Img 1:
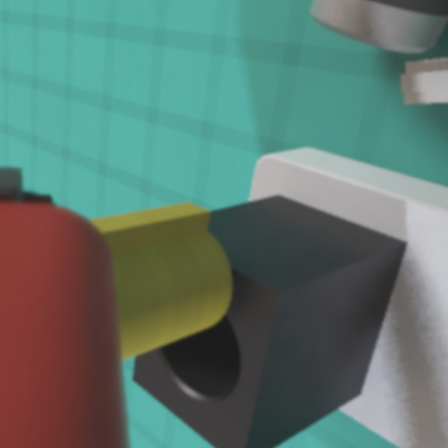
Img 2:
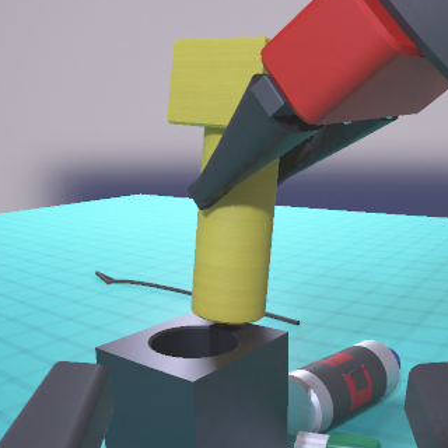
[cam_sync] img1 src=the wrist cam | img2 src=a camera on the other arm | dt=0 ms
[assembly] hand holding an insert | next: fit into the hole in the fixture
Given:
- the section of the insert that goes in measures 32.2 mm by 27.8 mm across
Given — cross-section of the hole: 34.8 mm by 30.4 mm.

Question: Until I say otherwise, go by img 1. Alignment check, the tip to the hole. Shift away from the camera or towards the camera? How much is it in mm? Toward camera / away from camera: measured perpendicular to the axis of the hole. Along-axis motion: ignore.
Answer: away, 13 mm
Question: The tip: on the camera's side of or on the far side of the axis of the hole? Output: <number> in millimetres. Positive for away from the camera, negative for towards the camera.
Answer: -13
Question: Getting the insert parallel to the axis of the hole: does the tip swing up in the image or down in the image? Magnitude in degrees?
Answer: up, 0.5°
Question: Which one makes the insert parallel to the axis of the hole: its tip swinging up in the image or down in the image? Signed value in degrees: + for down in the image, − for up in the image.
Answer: -0.5
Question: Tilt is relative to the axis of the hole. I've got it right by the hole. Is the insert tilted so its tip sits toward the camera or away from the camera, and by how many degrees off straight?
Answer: Tip away from the camera, 5.4°
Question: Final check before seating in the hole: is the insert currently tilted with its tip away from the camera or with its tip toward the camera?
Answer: It is tilted with its tip 5.4° away from the camera.
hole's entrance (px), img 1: (193, 343)
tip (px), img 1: (188, 274)
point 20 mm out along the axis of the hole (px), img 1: (137, 367)
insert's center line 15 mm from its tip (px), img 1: (147, 286)
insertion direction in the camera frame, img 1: [0.81, -0.20, 0.56]
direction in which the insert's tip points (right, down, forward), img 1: [0.76, -0.16, 0.63]
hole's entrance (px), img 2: (194, 340)
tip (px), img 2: (227, 312)
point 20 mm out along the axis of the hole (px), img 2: (192, 285)
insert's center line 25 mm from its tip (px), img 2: (233, 248)
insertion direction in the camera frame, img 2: [0.01, 1.00, 0.06]
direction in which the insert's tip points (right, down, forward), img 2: [-0.09, 1.00, 0.04]
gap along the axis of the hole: 4 mm
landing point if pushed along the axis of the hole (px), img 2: (228, 323)
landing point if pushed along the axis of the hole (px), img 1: (200, 270)
